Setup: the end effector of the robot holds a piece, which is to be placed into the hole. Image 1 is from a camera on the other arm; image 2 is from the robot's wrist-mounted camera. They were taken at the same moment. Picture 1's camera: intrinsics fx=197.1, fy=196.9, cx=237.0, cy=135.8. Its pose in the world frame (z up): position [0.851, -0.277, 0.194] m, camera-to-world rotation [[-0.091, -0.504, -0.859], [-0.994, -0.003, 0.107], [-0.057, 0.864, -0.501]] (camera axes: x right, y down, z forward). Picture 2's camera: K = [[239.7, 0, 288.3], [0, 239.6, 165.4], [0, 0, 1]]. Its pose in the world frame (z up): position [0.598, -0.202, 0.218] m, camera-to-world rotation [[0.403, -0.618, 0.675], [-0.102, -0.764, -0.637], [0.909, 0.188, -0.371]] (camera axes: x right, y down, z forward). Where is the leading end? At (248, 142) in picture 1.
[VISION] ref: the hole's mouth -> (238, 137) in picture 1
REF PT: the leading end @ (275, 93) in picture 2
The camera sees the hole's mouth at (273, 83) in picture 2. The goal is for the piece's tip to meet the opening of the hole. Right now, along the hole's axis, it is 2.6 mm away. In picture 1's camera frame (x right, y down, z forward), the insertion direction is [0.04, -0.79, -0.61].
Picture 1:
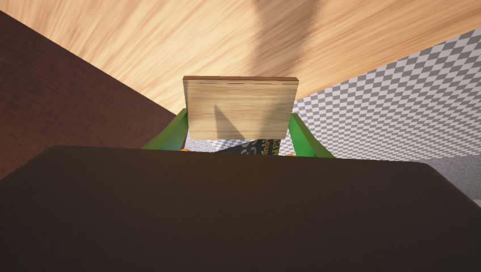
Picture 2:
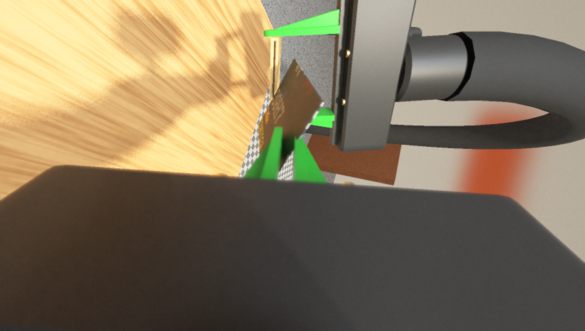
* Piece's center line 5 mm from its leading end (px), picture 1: (248, 148)
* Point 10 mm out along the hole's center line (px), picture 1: (237, 149)
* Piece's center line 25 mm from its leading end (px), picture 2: (278, 106)
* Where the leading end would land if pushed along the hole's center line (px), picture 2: (275, 92)
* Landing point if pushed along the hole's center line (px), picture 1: (249, 138)
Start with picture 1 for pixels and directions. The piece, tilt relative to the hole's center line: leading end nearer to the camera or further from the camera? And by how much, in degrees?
8° further
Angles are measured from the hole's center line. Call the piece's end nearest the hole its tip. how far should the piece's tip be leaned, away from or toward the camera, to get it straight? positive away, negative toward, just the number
-8°
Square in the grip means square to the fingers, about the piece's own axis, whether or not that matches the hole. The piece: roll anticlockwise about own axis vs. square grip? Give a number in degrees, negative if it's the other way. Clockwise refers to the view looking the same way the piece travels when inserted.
-26
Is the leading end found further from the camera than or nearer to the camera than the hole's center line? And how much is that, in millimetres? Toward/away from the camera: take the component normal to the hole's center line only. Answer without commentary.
1 mm nearer
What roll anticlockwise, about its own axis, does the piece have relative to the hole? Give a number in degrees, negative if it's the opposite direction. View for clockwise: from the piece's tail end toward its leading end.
-26
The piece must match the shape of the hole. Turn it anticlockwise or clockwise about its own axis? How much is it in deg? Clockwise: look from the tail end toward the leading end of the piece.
26° anticlockwise
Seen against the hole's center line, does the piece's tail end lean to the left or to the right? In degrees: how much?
1° right
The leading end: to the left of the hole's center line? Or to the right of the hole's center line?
Right
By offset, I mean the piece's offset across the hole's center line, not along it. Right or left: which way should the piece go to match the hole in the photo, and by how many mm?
Left, 7 mm
